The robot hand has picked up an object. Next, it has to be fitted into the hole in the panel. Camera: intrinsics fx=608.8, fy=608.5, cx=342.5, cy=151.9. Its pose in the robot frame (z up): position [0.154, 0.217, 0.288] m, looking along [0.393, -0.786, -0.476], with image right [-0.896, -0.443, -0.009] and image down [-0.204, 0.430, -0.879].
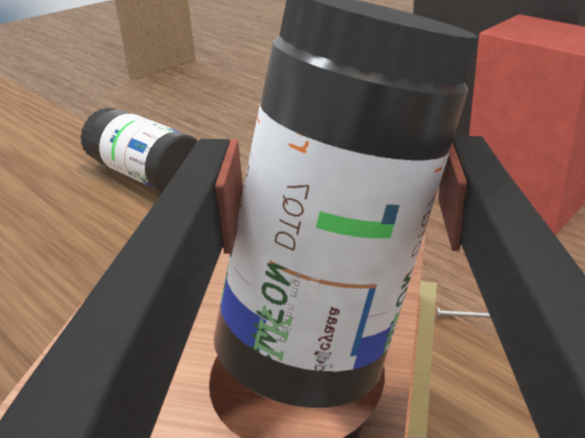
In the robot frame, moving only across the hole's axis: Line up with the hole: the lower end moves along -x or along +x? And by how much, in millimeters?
+x, 5.2 mm

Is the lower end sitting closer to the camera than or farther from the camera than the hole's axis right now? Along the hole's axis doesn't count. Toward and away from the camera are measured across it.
closer

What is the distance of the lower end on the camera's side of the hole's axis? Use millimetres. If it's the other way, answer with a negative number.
8.7

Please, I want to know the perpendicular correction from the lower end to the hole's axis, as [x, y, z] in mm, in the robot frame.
[5.2, -7.0, 0.0]

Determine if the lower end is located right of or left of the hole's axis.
right

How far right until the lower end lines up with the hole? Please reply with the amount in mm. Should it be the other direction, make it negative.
-0.6

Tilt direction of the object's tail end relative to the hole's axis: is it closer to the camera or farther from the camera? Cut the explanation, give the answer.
farther

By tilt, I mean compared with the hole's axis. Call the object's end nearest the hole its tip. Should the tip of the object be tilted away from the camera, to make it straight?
Yes

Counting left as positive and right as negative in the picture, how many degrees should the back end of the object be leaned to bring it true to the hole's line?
15°

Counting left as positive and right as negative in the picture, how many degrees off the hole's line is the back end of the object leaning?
-15°

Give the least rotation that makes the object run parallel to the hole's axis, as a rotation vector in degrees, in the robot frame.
[-15, 8, 0]
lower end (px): (298, 350)
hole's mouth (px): (297, 371)
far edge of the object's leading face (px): (292, 305)
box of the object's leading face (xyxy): [219, 305, 374, 408]
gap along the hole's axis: 19.1 mm
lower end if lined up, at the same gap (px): (295, 330)
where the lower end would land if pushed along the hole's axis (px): (300, 392)
